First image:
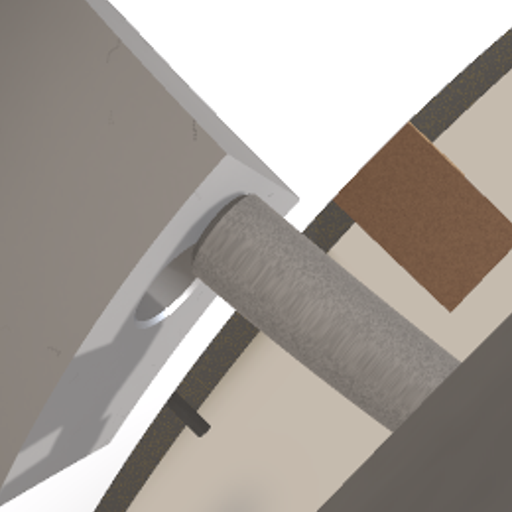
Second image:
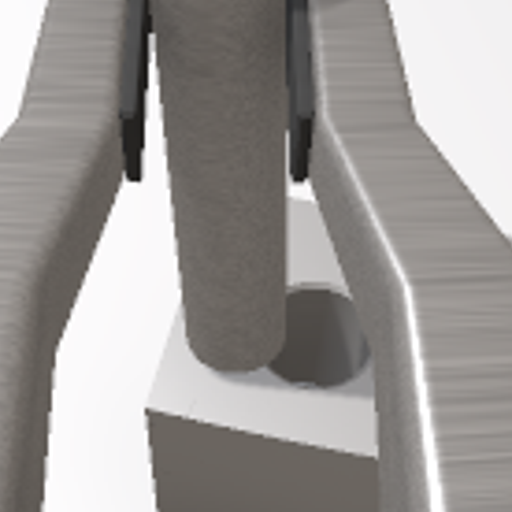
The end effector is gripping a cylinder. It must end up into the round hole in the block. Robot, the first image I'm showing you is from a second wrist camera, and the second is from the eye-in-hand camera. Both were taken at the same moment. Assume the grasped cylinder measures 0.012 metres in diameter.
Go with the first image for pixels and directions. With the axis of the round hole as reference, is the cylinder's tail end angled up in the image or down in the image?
Up
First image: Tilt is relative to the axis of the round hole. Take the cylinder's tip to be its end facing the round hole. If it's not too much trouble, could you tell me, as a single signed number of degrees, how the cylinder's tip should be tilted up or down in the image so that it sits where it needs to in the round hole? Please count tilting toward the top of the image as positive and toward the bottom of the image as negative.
+5°
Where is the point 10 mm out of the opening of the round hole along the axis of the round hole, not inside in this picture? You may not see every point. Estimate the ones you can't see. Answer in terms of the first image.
[230, 338]
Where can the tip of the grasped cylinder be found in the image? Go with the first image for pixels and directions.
[218, 228]
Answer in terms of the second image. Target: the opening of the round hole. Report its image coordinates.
[316, 334]
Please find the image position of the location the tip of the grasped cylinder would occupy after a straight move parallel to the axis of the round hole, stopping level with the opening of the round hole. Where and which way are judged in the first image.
[215, 225]
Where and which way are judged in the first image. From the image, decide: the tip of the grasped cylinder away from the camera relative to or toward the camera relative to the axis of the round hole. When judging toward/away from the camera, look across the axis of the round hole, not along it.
Toward
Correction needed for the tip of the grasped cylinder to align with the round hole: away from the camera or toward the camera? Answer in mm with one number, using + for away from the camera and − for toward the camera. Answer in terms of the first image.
5.2
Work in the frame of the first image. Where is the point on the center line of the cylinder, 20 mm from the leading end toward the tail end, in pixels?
[344, 333]
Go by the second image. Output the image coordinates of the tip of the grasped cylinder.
[236, 336]
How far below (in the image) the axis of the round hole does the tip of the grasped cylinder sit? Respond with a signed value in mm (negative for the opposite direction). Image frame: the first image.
-8.3
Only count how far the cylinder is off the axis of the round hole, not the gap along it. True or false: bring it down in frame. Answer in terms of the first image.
True
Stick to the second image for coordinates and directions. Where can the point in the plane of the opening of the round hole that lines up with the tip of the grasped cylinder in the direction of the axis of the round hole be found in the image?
[236, 339]
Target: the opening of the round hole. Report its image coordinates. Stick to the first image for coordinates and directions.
[177, 283]
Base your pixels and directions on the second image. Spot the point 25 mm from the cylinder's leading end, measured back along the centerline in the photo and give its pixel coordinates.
[229, 205]
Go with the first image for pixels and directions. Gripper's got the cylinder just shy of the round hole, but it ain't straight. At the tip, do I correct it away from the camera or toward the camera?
Away
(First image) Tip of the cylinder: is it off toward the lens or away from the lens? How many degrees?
Toward the lens, 4°
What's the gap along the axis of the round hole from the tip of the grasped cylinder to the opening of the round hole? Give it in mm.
0.7 mm
